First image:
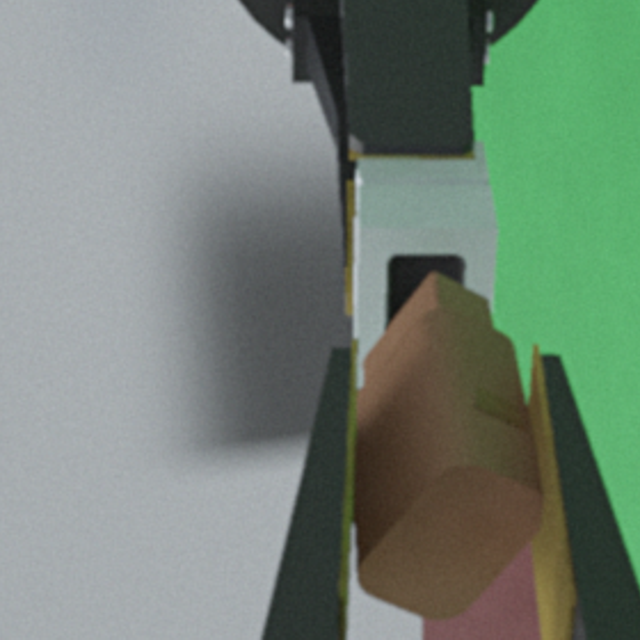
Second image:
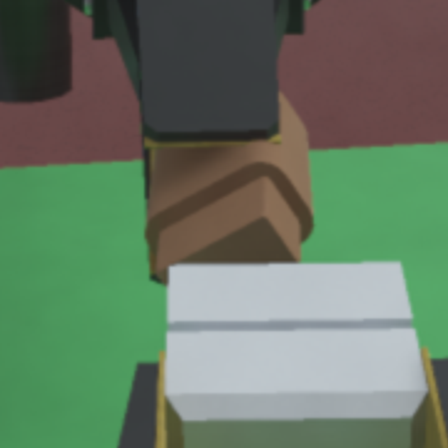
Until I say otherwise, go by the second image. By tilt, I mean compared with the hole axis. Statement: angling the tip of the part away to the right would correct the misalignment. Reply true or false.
true
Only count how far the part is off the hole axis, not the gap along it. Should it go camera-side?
No.
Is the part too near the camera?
Yes
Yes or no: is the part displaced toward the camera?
Yes
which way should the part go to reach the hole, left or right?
right
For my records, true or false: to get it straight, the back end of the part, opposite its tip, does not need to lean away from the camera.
True
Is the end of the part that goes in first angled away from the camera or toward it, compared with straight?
toward
